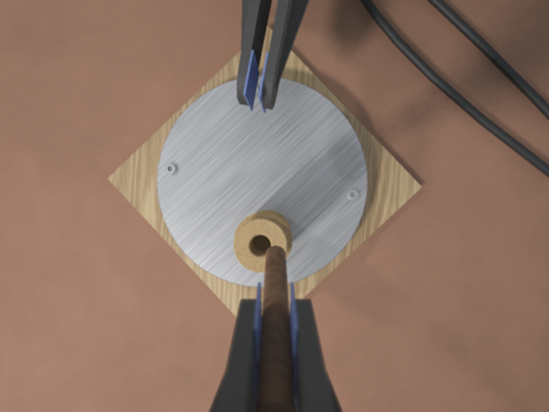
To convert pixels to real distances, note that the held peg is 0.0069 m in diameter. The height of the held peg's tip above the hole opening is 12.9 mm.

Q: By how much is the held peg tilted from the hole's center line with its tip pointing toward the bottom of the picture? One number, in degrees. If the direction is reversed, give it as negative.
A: -18
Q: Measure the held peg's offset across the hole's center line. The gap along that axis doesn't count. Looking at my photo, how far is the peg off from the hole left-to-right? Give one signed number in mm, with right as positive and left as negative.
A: +6 mm
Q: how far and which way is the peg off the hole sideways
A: 6 mm right
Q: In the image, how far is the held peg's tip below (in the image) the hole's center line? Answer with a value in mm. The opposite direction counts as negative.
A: +1
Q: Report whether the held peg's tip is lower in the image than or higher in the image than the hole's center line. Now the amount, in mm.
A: 1 mm lower
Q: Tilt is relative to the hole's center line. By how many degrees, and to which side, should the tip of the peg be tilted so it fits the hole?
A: 2° to the right
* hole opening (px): [260, 245]
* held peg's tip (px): [275, 254]
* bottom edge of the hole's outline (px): [260, 256]
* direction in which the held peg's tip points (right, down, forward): [0.00, -0.31, 0.95]
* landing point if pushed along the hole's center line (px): [276, 249]
